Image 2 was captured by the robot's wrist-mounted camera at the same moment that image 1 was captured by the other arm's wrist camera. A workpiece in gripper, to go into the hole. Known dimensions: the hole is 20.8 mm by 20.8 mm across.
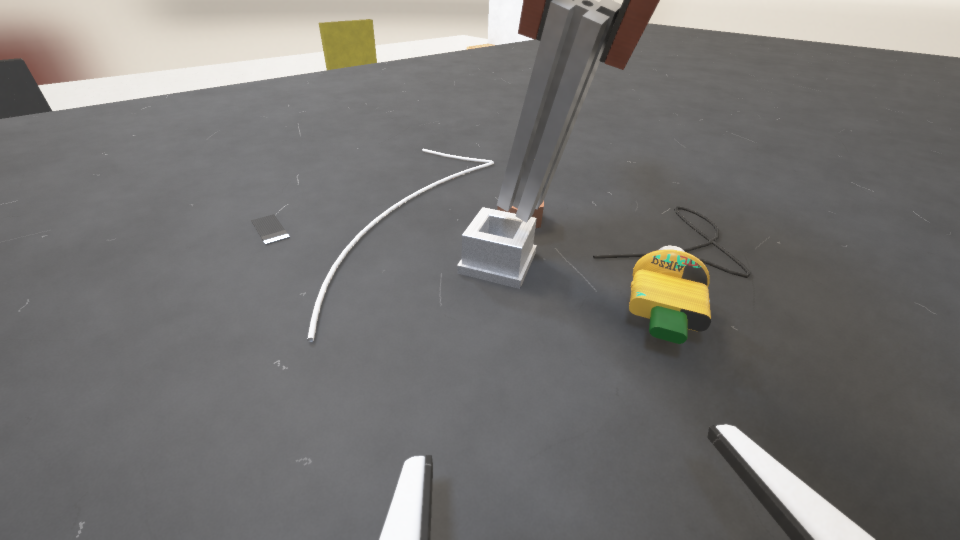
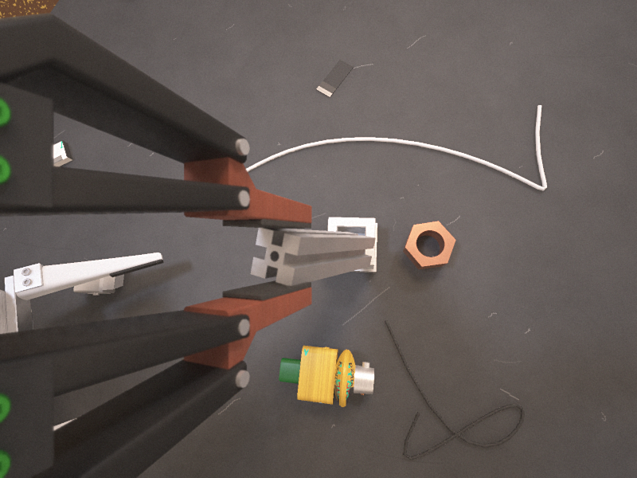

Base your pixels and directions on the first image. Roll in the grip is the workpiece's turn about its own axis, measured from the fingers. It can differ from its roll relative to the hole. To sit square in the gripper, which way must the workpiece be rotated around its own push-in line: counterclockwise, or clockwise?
It must be rotated counterclockwise, by 11.9 degrees.

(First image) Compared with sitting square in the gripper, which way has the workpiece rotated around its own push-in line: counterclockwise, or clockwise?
It has rotated clockwise, by 11.9 degrees.

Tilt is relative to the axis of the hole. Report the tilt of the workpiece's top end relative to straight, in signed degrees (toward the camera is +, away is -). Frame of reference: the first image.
+19.7°

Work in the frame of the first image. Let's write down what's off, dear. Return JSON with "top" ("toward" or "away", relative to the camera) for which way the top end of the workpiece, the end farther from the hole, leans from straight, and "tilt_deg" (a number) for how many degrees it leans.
{"top": "toward", "tilt_deg": 19.7}

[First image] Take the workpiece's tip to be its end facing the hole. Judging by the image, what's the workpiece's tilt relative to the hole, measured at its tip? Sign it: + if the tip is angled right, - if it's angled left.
-8.3°

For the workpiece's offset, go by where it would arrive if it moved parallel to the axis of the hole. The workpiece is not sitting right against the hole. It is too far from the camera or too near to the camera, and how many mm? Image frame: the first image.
Too far from the camera, by 4.3 mm.

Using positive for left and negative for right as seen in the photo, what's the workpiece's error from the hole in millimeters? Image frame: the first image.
-10.2 mm

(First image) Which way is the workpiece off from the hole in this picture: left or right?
right

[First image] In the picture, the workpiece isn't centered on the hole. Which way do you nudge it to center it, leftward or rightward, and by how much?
Leftward, 10.2 mm

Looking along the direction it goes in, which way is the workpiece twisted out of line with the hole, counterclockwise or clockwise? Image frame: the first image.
It's twisted 11.9° clockwise out of line.

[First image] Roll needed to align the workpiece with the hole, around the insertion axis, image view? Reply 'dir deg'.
ccw 11.9

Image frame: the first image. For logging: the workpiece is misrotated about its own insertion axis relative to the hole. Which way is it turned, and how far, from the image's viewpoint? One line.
clockwise 11.9 degrees
